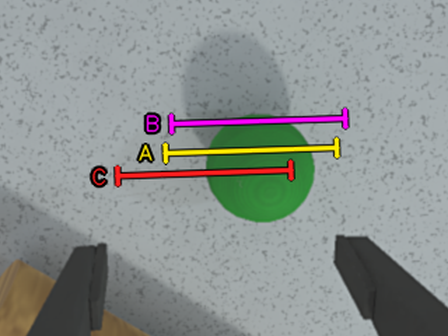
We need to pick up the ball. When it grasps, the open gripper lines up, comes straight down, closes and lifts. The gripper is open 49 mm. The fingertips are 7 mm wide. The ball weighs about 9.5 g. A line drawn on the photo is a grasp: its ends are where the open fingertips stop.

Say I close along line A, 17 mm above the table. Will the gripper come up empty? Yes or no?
No
